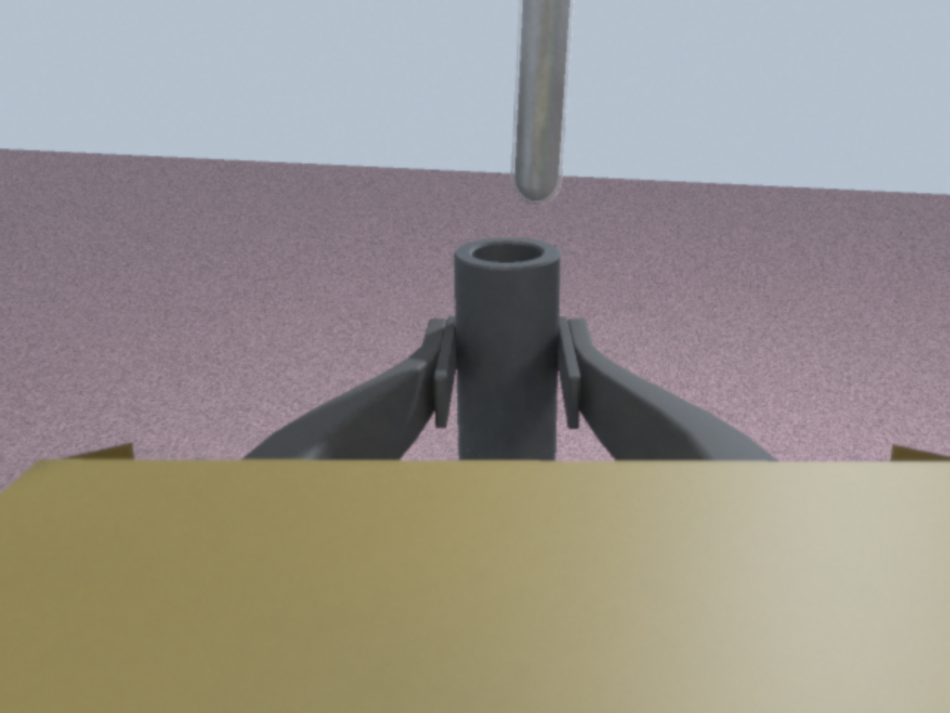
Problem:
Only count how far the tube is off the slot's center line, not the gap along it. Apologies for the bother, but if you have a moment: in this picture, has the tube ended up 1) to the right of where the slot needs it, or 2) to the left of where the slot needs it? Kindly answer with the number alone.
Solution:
1

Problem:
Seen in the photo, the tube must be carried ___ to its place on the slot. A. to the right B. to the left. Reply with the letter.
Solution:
B

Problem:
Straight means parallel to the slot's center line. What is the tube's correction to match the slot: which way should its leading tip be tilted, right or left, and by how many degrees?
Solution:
Right, 2 degrees
